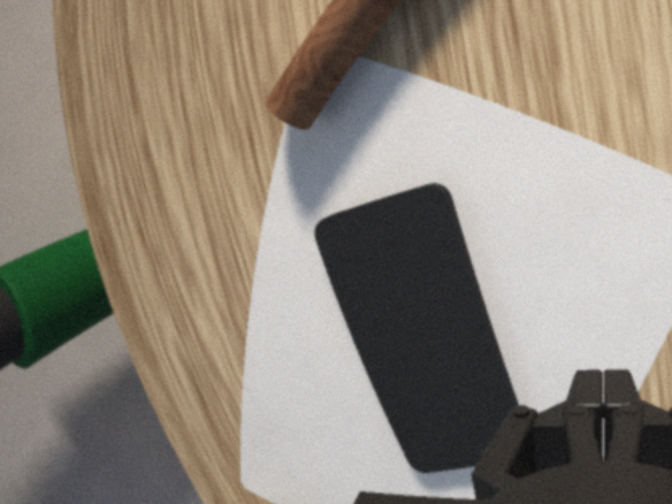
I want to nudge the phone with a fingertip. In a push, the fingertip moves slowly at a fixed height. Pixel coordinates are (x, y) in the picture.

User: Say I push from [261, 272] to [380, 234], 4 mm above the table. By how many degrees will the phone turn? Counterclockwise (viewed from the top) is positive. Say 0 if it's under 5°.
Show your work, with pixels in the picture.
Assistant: In the picture, it goes mostly right.
The center of mass is at [424, 343].
The push's line passes above the center of mass.
Pushing right, above the center of mass, turns it clockwise.
Answer: -24
